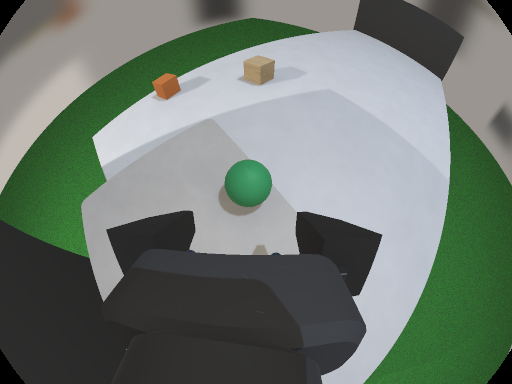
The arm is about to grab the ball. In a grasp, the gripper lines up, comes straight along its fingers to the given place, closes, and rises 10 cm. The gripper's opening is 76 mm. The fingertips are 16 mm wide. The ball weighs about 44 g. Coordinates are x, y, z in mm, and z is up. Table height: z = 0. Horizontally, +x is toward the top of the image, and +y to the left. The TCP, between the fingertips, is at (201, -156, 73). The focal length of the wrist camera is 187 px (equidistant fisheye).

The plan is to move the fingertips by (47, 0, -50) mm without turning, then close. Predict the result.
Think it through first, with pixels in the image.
Open fingertips: (213, 195) and (283, 195)
Their height above the table: 23 mm
Way in: clear.
The fingers overlap it by 18 mm from their tips.
Width at the pads: 48 mm
Once gripped, the pads press on it about 20° from head-on.
Weight: about 44 g
Center of mass: (248, 183)
The pads can hold that.
Answer: It's held firmly, and lifts cleanly.

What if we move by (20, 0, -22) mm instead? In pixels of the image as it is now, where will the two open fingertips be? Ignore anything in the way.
(204, 207) and (289, 208)

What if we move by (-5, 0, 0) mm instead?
(193, 227) and (296, 229)

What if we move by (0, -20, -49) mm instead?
(228, 237) and (306, 236)

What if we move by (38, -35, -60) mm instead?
(246, 205) and (313, 205)
